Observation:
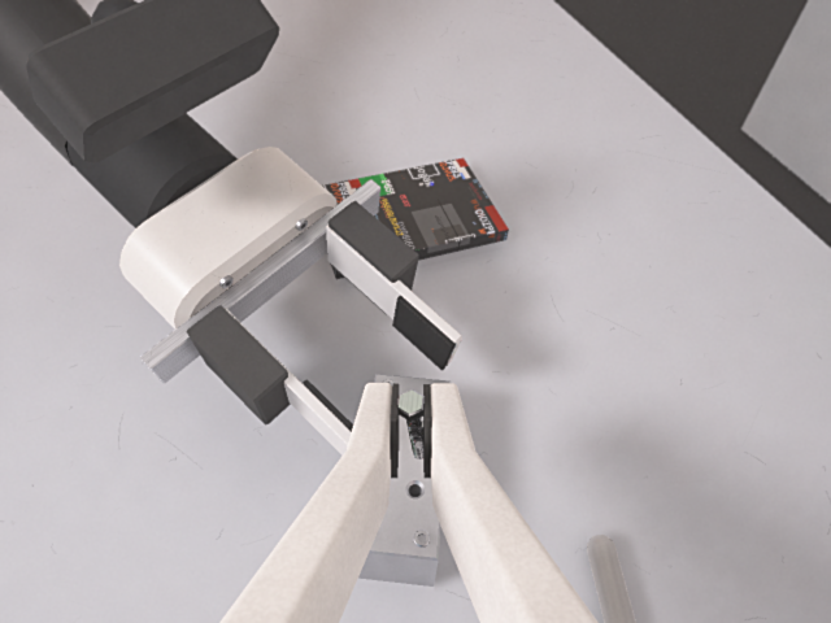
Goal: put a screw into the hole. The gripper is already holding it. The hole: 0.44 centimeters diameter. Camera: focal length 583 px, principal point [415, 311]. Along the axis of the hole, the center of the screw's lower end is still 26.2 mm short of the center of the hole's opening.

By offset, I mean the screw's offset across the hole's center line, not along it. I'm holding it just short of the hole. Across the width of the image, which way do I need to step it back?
To the left.

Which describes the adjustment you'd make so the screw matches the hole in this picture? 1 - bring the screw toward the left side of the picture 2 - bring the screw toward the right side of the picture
1

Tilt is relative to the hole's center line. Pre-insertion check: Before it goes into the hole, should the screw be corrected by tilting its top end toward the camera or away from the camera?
Its top end should be tilted 3° away from the camera.

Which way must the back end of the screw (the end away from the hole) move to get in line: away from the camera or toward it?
Away from the camera

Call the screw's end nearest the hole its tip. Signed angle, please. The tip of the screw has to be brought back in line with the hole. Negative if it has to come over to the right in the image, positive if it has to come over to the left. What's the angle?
5°

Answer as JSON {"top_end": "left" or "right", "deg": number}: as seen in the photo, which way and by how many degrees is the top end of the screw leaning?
{"top_end": "left", "deg": 5}

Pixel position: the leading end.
[419, 453]

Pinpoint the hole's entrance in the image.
[415, 489]

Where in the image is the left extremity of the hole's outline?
[408, 489]

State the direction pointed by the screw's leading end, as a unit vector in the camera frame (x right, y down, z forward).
[0.08, 0.58, 0.81]

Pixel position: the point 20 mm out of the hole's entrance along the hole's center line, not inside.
[416, 462]

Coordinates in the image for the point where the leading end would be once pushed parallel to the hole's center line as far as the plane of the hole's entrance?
[417, 489]
